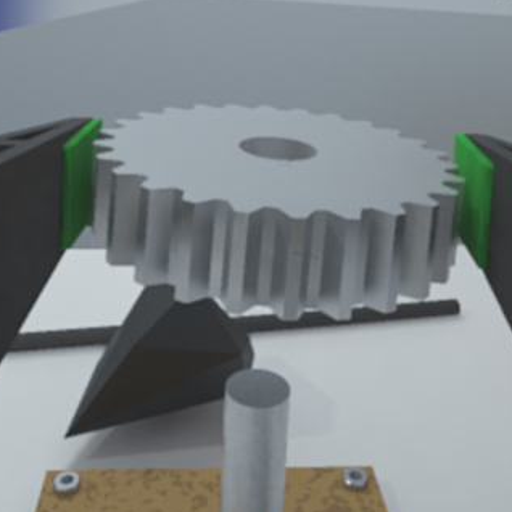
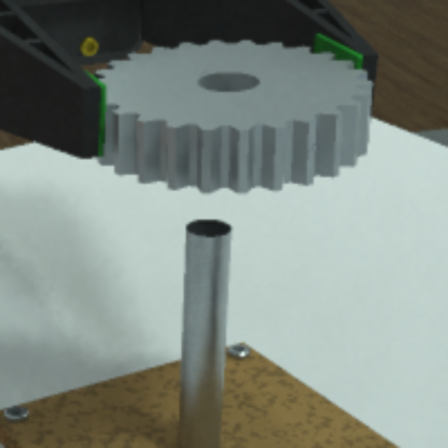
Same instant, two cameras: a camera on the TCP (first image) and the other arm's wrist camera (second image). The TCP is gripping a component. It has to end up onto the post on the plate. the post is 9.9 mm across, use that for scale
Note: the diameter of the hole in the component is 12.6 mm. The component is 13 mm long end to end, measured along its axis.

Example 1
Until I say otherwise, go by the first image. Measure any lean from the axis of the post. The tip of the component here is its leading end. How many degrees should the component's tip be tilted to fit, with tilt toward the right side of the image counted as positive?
2°

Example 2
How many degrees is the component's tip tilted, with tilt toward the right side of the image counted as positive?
-2°

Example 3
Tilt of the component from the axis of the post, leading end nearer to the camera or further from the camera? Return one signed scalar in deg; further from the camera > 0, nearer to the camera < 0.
0

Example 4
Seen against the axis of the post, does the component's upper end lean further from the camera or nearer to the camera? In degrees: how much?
0 degrees

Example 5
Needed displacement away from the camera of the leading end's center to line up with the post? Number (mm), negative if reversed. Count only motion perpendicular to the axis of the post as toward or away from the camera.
-7.4
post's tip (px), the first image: (258, 387)
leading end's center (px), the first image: (271, 226)
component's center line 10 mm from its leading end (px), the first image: (276, 165)
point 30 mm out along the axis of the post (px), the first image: (269, 195)
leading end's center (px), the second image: (227, 141)
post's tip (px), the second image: (208, 227)
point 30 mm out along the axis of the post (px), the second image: (214, 95)
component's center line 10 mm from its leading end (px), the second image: (228, 95)
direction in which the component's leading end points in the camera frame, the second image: [0.05, 0.89, 0.46]
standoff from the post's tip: 22.4 mm
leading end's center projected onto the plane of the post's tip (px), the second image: (222, 241)
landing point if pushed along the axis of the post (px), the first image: (263, 360)
